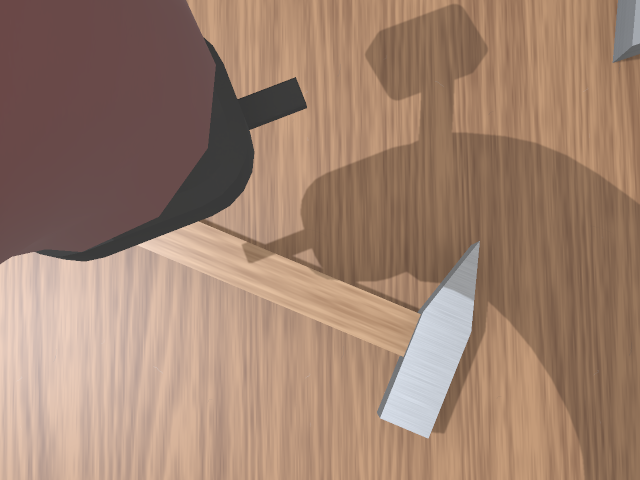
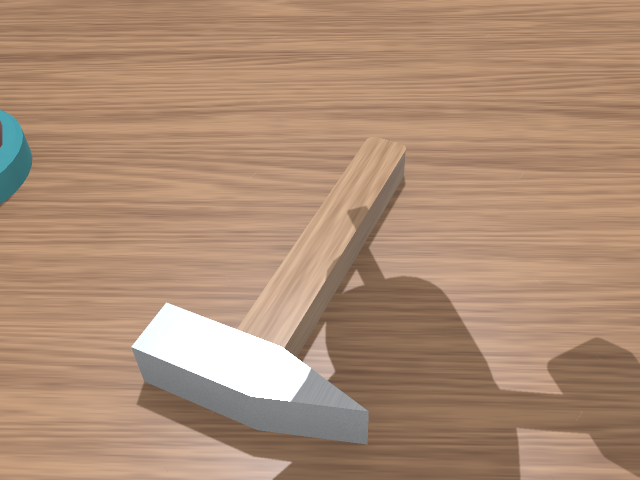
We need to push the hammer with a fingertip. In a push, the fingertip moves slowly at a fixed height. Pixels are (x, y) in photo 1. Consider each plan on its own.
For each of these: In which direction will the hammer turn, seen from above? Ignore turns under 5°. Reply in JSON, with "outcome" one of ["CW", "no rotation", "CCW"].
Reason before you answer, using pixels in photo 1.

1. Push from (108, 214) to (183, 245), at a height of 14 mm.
Center of mass: (417, 344)
Looking along the push, its line passes 1 mm left of the center of mass.
That leaves almost no lever to turn it.
Answer: {"outcome": "no rotation"}

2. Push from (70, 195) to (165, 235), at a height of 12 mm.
Center of mass: (417, 344)
Looking along the push, its line passes 2 mm left of the center of mass.
That leaves almost no lever to turn it.
Answer: {"outcome": "no rotation"}
